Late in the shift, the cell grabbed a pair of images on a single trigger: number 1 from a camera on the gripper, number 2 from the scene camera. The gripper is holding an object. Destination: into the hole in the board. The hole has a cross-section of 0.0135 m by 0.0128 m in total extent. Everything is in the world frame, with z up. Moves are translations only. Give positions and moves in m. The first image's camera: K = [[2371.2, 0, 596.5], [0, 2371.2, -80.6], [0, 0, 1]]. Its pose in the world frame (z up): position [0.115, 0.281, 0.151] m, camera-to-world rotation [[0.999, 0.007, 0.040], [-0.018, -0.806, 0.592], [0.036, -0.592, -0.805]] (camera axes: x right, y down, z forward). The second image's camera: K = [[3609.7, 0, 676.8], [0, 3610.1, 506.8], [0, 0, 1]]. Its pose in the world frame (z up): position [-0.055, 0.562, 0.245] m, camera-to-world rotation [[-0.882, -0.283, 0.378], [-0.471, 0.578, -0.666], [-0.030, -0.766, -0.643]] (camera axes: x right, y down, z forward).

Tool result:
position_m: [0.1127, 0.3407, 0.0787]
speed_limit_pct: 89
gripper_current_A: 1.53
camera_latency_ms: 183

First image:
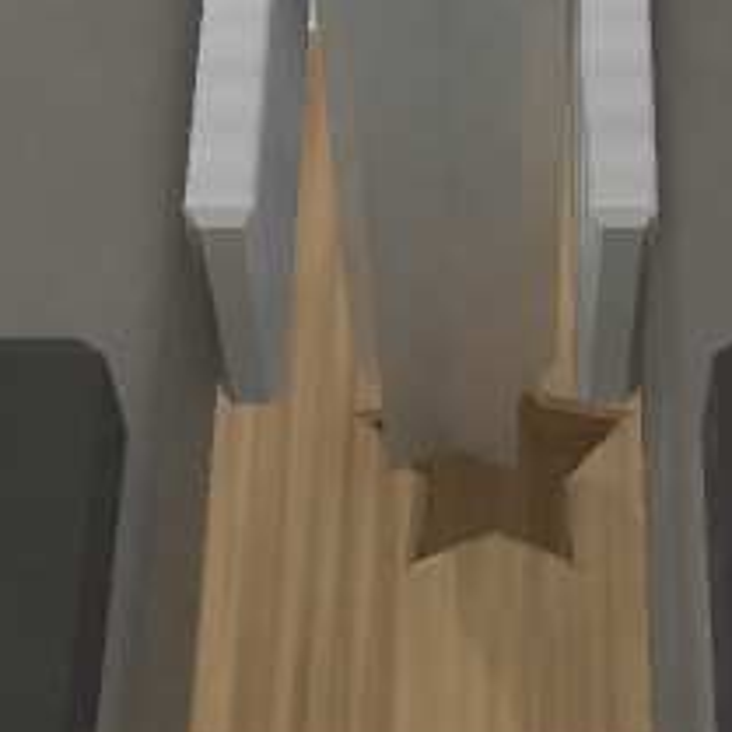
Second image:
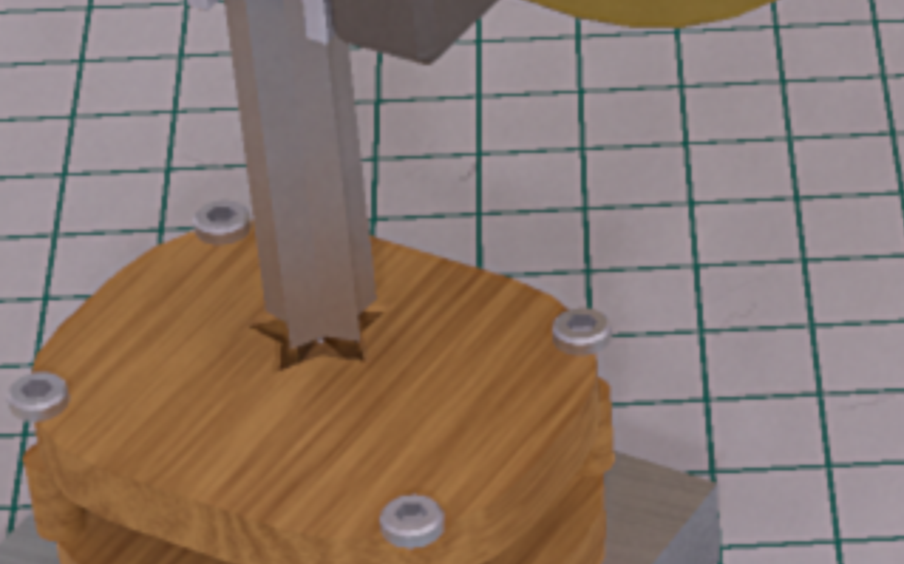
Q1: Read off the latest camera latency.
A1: 183 ms
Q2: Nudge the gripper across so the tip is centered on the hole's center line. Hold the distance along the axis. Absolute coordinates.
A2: [0.1149, 0.3386, 0.0787]
